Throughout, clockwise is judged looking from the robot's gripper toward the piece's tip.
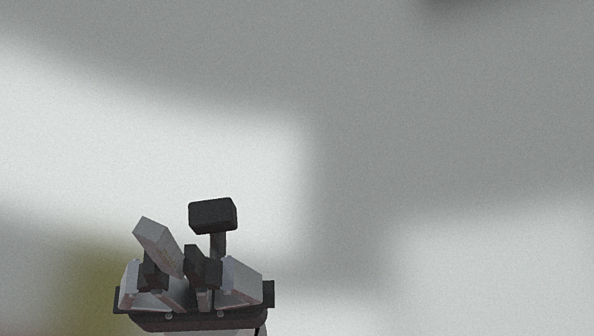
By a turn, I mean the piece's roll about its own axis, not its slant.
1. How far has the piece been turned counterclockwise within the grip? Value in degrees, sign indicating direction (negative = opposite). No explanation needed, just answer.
27
